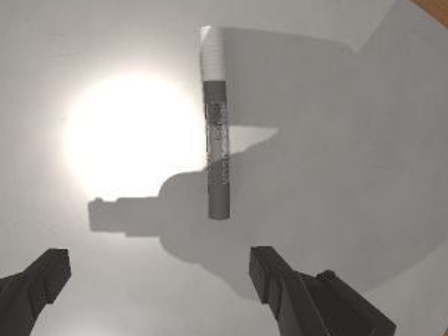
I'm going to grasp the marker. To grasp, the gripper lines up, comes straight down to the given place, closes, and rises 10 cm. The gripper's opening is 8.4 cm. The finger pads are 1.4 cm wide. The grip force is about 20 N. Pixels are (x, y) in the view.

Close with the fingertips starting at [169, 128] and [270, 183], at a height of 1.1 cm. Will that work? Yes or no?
No
